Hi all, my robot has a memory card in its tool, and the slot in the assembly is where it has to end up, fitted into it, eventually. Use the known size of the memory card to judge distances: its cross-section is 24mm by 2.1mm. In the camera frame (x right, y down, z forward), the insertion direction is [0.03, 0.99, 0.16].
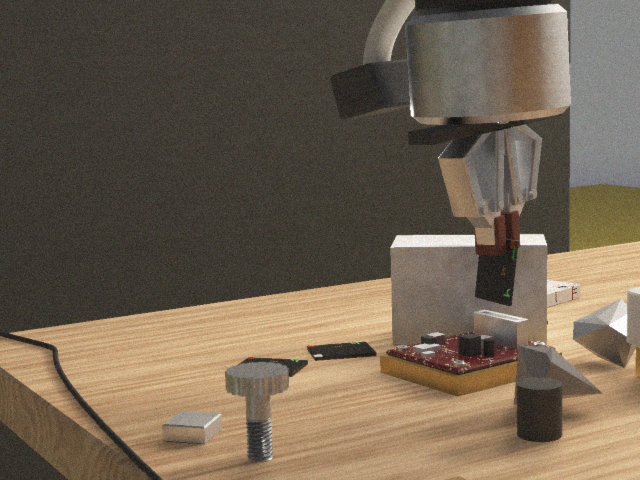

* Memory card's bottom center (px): [492, 301]
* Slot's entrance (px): [500, 315]
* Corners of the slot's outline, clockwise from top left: [479, 311], [484, 310], [522, 318], [517, 319]
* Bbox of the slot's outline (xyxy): [479, 310, 522, 319]
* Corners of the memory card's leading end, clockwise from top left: [474, 297], [477, 297], [511, 306], [508, 306]
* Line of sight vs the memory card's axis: 81°
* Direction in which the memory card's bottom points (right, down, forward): [-0.09, 0.99, 0.12]
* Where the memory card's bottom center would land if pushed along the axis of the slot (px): [492, 311]
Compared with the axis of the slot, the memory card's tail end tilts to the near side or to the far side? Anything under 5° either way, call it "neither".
neither
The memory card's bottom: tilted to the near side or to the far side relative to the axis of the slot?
Near side
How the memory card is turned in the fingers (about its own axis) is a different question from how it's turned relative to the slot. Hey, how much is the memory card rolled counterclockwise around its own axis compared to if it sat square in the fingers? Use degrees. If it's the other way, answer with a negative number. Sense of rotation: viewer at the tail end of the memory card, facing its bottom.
-17
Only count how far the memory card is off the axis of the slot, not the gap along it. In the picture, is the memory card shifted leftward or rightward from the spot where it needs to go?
It's shifted leftward.
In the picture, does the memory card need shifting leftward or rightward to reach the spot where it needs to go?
It needs shifting rightward.
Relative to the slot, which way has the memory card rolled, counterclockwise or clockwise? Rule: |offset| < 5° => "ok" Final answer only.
ok
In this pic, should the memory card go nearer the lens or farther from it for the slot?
Nearer
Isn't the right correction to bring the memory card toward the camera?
Yes
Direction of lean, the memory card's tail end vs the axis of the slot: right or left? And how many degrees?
Right, 6°
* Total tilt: 7°
